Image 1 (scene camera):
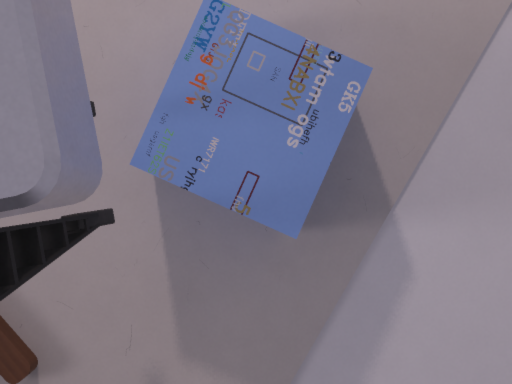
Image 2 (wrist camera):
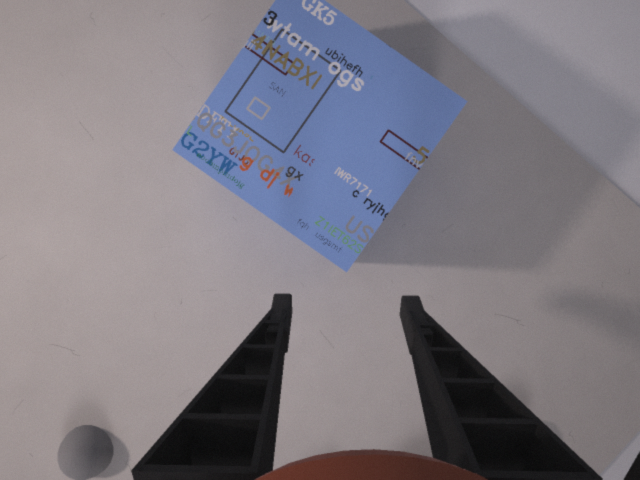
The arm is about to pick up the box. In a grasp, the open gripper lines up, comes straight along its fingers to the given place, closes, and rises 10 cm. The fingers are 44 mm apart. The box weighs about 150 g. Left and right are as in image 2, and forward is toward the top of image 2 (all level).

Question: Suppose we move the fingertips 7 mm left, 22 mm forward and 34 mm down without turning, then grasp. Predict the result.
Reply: It slips out as the fingers close.

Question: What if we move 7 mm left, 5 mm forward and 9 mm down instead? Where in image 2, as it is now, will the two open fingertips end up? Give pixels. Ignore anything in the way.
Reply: (277, 287) and (380, 288)

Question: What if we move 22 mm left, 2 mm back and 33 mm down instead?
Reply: (251, 296) and (342, 297)

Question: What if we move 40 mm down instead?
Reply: (297, 290) and (385, 291)

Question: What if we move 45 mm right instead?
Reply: (402, 303) and (511, 305)
